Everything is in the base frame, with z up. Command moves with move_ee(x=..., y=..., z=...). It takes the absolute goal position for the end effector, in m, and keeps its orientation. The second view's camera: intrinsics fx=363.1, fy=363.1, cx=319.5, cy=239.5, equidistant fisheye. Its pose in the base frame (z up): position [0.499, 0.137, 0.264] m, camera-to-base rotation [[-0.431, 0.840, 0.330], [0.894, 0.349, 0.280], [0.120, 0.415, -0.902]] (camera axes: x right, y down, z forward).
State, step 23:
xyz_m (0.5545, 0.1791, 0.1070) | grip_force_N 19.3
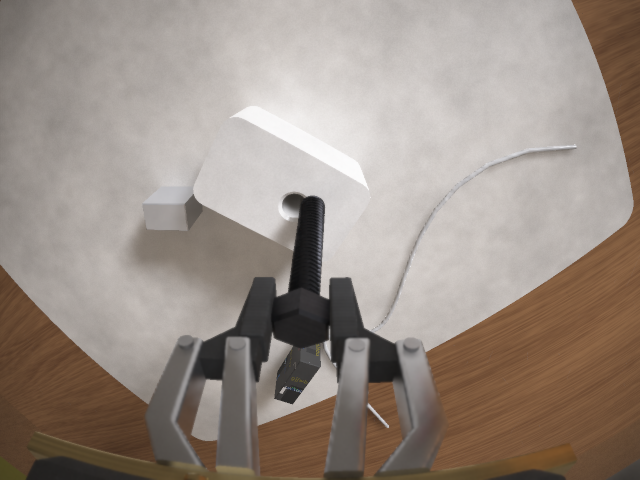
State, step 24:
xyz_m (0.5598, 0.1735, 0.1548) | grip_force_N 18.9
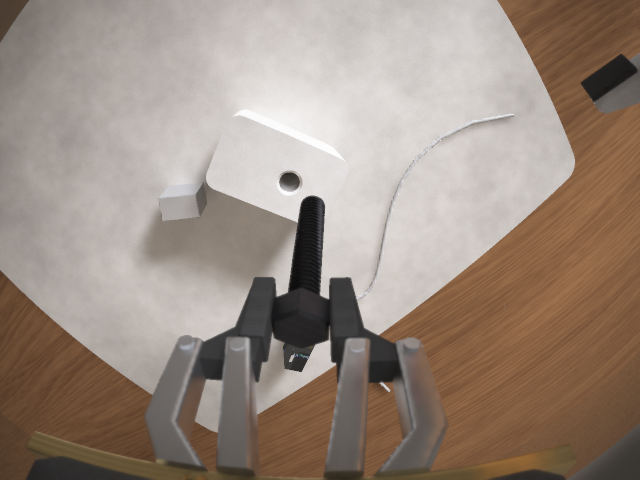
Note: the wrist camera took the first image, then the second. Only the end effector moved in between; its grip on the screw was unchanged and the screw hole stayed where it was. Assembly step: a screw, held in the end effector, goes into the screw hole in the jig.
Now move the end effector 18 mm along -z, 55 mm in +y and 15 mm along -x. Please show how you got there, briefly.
Now at (0.5598, 0.1735, 0.1548)
Move by (-0.0150, 0.0550, -0.0180)
x: 0.5598 - 0.0150 = 0.5448
y: 0.1735 + 0.0550 = 0.2285
z: 0.1548 - 0.0180 = 0.1368
Answer: move_ee(x=0.5448, y=0.2285, z=0.1368)
